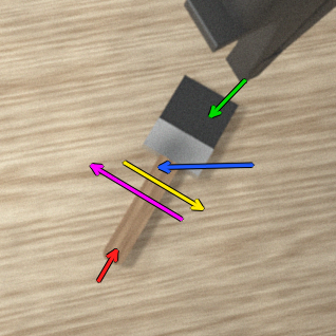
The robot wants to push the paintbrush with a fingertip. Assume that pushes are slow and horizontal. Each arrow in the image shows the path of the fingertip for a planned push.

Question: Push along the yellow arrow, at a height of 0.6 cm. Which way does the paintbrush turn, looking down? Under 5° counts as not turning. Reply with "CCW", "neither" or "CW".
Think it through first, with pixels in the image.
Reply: The push goes from (124, 162) to (201, 208).
In the image, it goes mostly right.
The center of mass is at (172, 156).
The push's line passes below the center of mass.
Pushing right, below the center of mass, turns it counterclockwise.
Answer: CCW
